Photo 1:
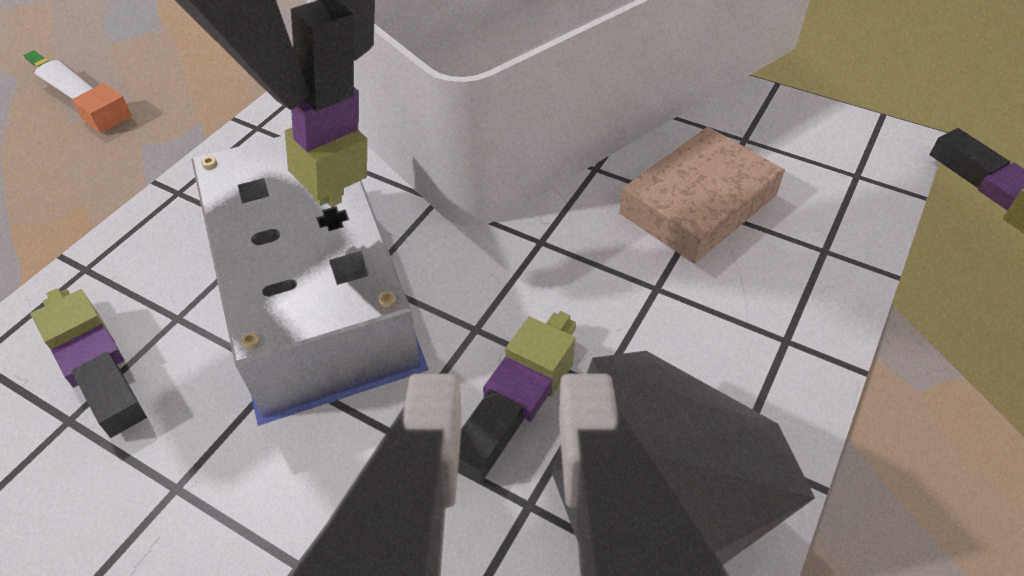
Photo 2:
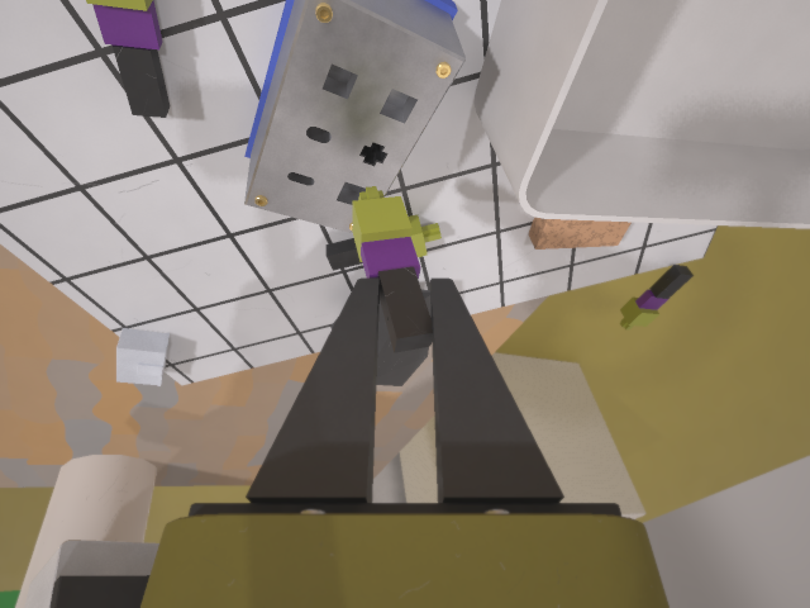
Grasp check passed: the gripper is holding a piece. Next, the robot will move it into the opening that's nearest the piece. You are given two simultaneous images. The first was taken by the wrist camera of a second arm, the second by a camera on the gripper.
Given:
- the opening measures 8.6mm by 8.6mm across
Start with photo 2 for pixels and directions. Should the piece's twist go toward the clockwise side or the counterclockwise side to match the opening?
clockwise
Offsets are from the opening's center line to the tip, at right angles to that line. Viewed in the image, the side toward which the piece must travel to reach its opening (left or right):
Right
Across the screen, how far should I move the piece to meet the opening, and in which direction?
2.8 mm to the right
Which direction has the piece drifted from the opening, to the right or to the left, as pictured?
It has drifted to the left.
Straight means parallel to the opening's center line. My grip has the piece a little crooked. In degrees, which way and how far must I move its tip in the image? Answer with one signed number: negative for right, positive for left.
-8°
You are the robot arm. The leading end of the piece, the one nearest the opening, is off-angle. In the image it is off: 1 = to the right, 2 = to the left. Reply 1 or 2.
2
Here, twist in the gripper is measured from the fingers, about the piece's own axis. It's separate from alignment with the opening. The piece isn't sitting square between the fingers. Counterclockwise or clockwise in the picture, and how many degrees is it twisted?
Clockwise, 7°
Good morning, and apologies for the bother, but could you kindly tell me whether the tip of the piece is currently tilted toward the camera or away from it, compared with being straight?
Toward
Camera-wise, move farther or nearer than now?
Nearer
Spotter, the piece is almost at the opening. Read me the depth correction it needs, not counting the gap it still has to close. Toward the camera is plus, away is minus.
+5.1 mm
